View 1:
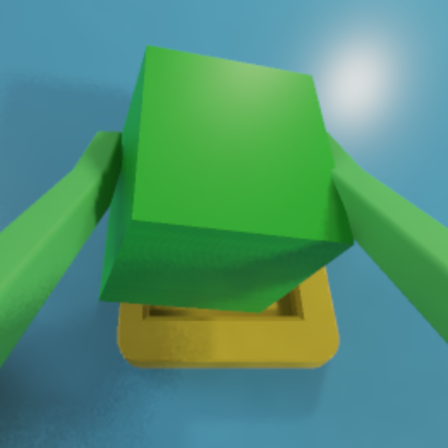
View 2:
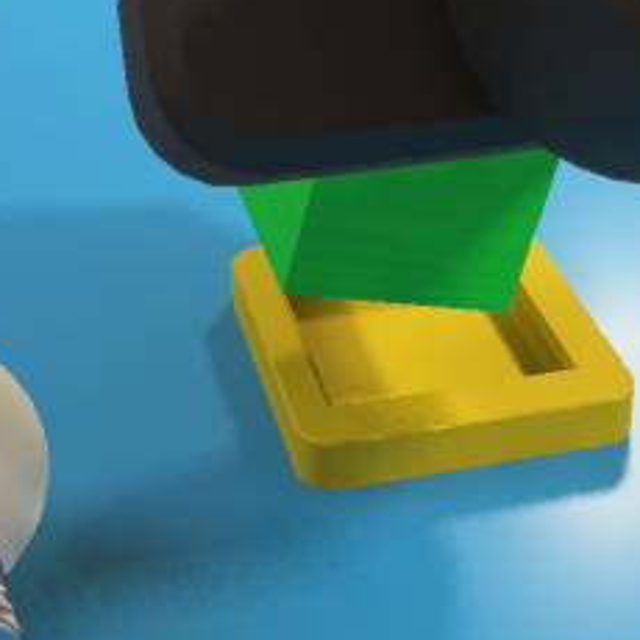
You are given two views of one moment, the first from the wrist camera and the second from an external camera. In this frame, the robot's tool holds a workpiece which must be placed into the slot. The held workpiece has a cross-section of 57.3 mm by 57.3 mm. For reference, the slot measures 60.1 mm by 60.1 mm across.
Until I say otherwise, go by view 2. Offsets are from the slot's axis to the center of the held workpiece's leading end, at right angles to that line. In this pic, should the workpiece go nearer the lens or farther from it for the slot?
Farther
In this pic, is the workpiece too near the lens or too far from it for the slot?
Too near
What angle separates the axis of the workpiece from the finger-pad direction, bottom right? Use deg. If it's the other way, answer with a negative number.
-15
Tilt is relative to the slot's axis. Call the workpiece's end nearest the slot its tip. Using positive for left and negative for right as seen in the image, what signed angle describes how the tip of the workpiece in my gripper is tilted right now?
14°
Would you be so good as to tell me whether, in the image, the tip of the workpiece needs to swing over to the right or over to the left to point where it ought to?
It needs to swing 14° over to the right.
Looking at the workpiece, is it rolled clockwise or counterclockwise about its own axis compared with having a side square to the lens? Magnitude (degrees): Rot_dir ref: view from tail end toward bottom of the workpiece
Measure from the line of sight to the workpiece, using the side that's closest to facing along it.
counterclockwise, 24°
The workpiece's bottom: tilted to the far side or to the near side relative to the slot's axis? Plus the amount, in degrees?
near side, 5°
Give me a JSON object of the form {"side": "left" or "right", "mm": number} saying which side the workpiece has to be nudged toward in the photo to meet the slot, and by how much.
{"side": "right", "mm": 13.6}
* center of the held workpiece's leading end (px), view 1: (182, 226)
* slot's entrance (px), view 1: (219, 239)
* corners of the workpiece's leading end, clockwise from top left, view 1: (116, 151), (245, 169), (260, 313), (98, 301)
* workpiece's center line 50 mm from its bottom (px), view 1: (222, 160)
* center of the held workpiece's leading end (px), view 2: (364, 241)
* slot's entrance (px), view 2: (415, 314)
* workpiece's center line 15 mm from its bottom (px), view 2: (379, 188)
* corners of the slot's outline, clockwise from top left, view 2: (277, 269), (486, 240), (567, 364), (334, 401)
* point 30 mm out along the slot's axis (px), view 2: (418, 215)
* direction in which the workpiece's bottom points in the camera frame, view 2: [-0.25, 0.91, 0.34]
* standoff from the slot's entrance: 28.4 mm
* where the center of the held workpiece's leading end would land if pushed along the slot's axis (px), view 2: (362, 336)
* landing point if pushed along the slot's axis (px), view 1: (183, 252)
